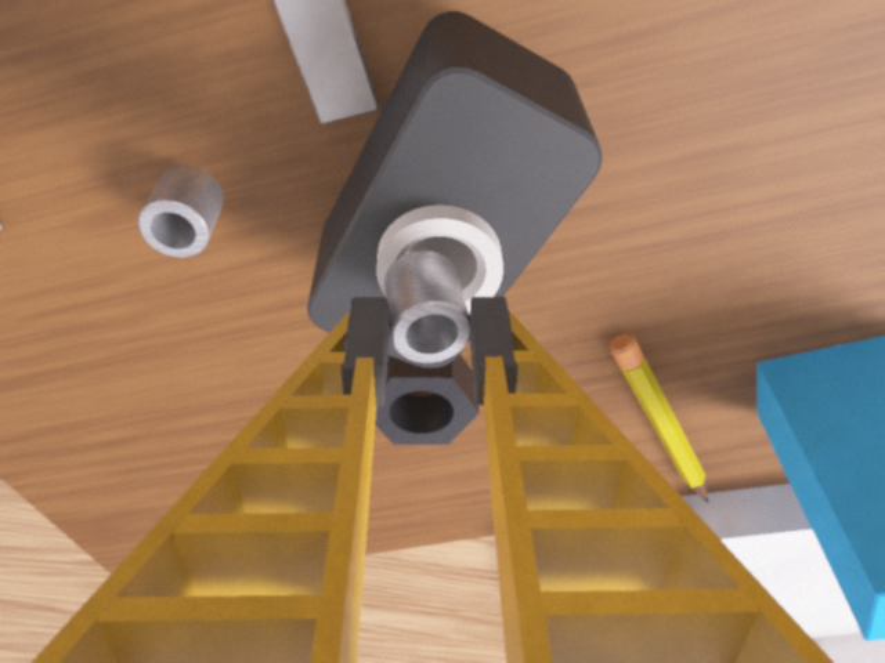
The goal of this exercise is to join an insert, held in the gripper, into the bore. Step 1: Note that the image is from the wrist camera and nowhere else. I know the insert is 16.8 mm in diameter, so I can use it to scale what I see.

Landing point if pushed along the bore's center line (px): (421, 278)
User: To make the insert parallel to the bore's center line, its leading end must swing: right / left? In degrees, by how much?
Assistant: Right, 7.5°
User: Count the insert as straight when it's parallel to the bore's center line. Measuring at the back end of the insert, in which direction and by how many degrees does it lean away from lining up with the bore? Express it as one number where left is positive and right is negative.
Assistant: -7.5°
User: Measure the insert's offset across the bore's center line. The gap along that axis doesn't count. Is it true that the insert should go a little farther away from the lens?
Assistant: No
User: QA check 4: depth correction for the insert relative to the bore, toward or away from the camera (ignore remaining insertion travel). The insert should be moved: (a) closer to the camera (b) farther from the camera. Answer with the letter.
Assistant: a
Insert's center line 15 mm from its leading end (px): (430, 325)
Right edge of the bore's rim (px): (477, 272)
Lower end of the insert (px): (421, 281)
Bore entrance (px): (439, 272)
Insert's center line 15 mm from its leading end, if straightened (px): (420, 326)
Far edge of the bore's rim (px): (439, 301)
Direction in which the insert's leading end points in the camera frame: [-0.15, -0.66, 0.74]
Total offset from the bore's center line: 4.5 mm
